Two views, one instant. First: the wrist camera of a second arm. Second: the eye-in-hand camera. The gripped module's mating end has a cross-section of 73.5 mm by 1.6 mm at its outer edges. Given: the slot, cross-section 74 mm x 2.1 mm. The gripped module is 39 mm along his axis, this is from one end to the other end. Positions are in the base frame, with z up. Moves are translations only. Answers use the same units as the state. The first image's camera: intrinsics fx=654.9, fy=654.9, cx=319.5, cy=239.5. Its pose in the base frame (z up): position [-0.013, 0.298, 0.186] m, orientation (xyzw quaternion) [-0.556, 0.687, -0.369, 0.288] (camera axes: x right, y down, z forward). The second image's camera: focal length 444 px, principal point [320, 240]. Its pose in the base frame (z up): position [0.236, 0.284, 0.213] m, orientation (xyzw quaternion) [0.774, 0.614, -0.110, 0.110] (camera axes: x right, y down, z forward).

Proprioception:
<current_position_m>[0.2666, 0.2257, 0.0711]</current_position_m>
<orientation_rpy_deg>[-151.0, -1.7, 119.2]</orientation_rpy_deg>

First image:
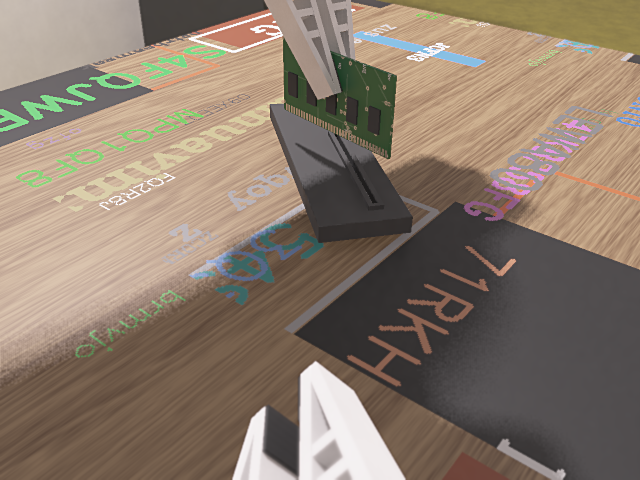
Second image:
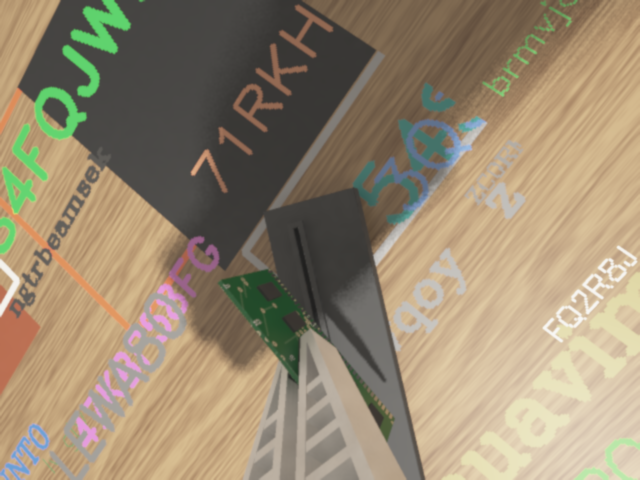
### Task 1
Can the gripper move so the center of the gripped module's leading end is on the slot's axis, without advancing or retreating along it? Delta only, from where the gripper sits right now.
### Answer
[-0.0095, -0.0079, 0.0000]
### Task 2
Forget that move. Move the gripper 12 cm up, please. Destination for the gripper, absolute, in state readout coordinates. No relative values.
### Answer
[0.2666, 0.2257, 0.1911]
